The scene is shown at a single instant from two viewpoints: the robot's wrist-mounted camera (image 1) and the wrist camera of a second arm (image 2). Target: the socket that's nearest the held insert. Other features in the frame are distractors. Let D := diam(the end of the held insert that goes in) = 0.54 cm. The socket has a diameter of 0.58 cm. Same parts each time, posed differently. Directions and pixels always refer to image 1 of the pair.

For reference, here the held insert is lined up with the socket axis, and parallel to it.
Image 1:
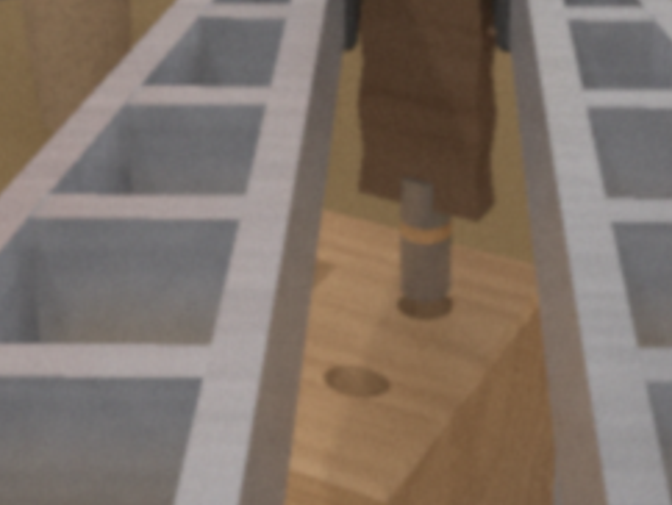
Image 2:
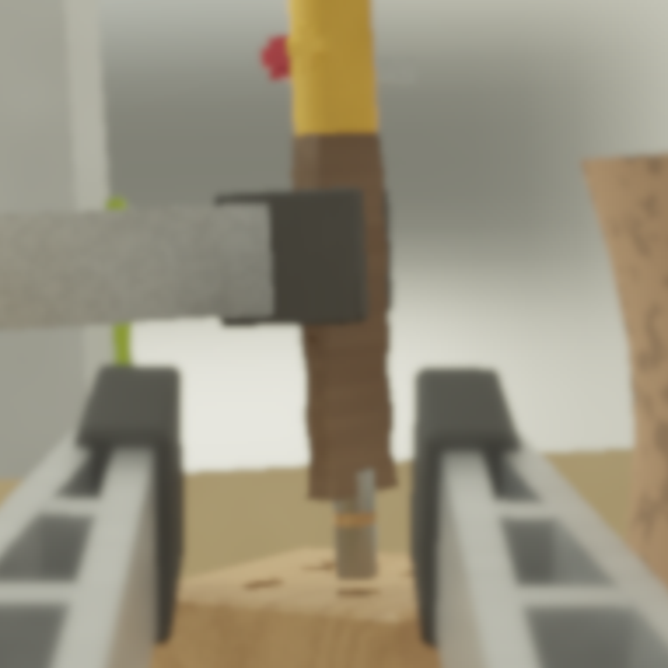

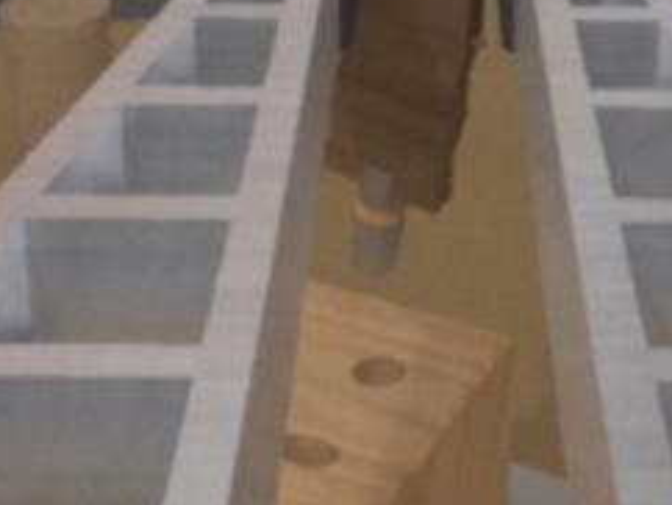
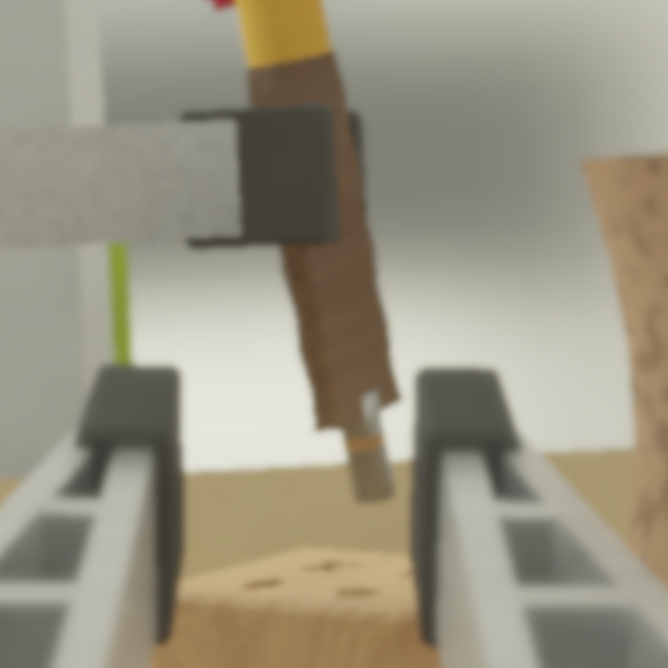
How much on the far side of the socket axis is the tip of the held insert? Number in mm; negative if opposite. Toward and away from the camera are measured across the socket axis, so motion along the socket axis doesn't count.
2.6

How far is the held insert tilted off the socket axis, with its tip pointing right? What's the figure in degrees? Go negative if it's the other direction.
-8

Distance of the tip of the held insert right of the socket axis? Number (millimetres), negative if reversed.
-0.7

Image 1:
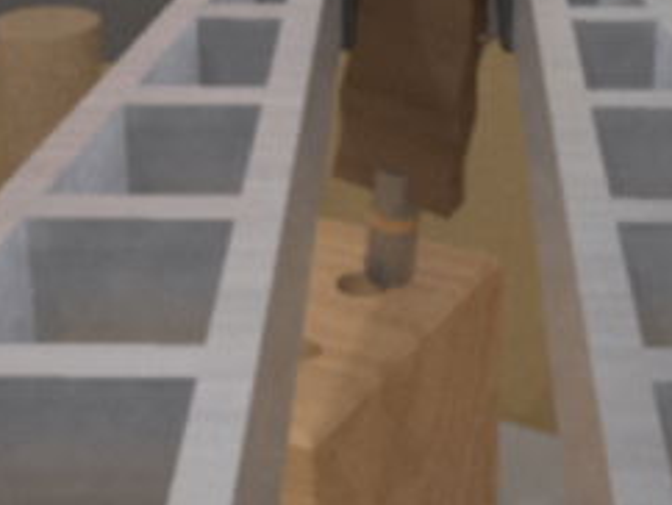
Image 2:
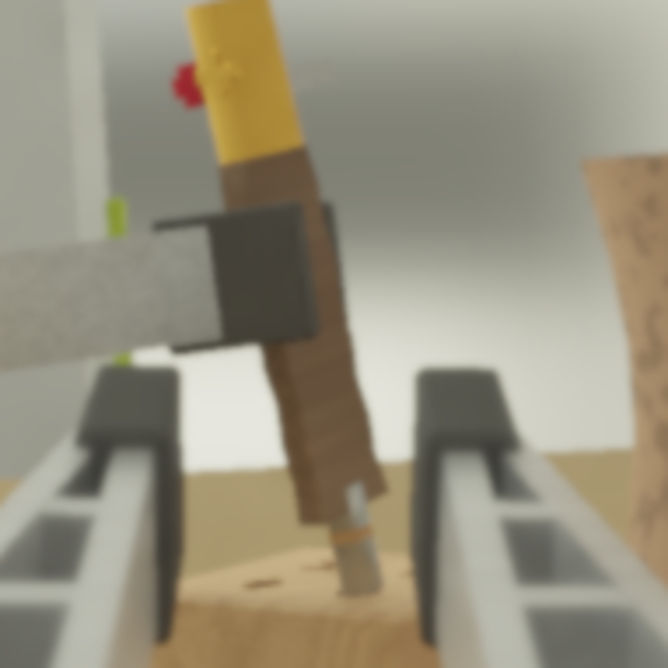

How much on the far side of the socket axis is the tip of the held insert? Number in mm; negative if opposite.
1.1

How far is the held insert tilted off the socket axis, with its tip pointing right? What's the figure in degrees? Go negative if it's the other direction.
-5

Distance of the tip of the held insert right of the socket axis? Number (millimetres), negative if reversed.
2.6

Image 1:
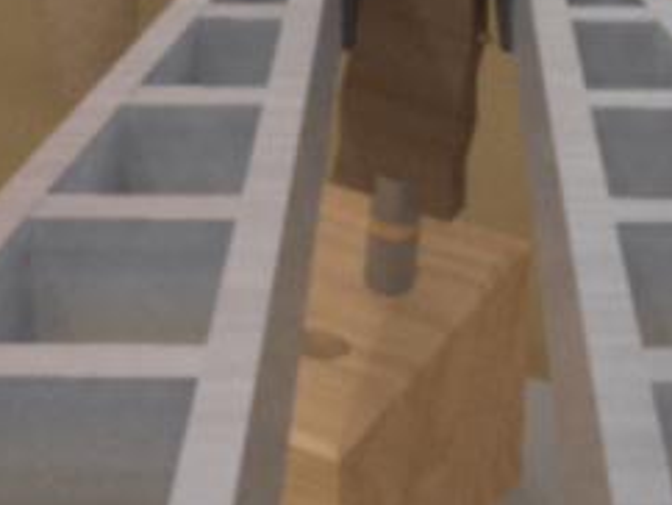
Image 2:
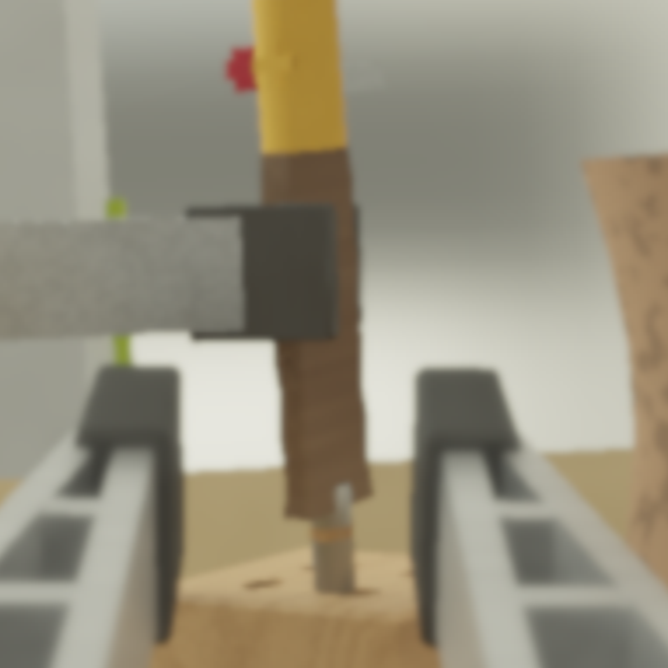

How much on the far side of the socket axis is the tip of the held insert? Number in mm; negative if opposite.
-2.8

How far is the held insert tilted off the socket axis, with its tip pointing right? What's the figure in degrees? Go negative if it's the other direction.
-6

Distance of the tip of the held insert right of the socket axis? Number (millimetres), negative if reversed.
-0.4

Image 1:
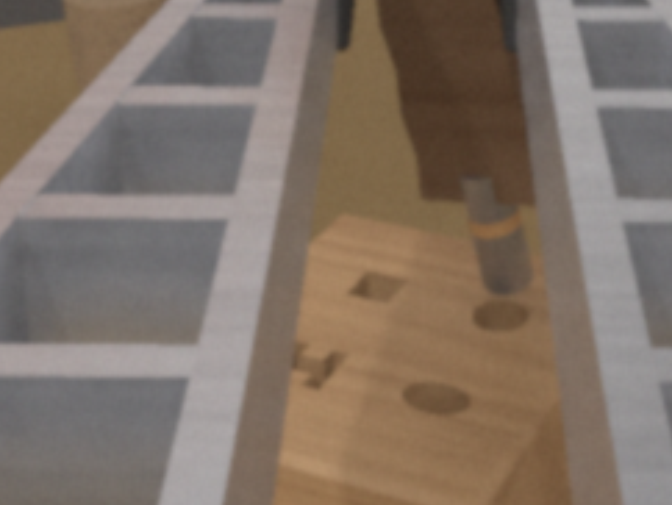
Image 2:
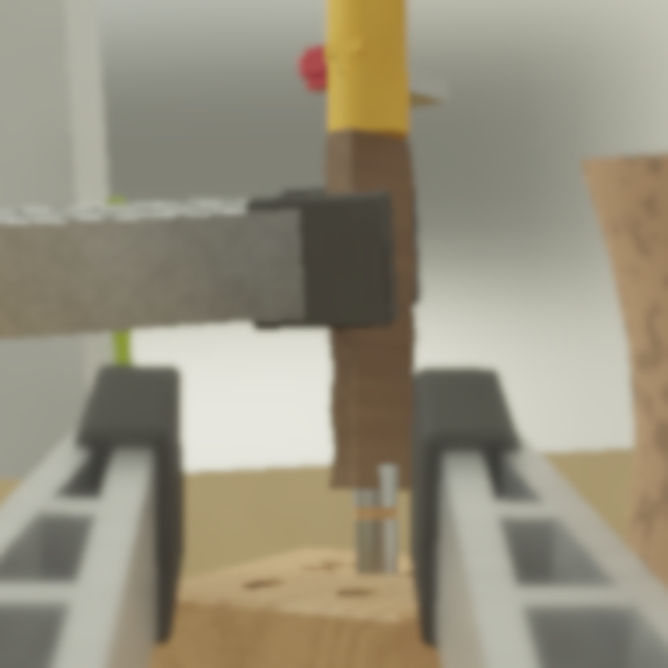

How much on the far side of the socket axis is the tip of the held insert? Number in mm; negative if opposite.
2.7

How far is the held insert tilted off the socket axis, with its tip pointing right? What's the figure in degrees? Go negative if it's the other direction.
9

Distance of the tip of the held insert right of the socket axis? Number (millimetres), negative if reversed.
1.0

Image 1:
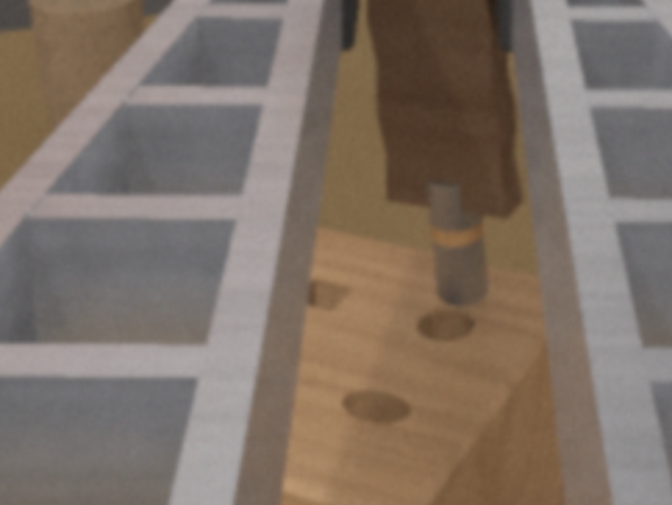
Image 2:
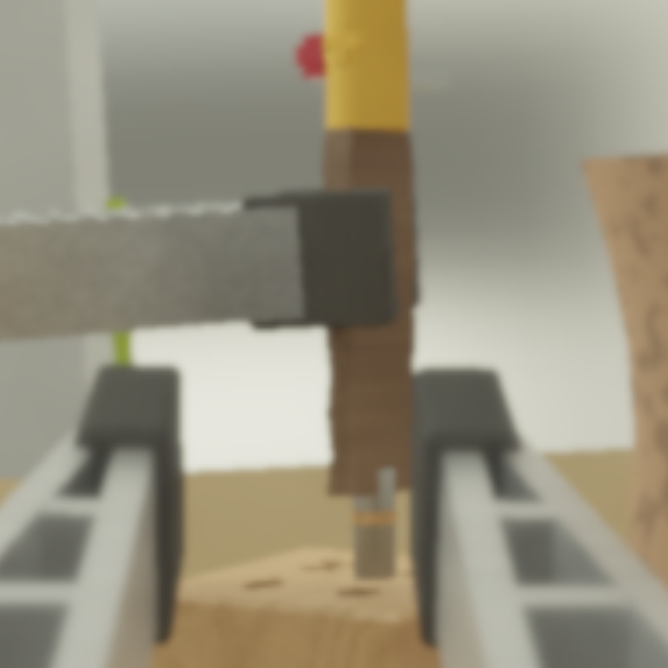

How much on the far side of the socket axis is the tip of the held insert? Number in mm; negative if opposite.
2.5

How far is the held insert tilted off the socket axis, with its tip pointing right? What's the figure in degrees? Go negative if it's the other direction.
3

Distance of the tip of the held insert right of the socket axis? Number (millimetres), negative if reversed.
1.9
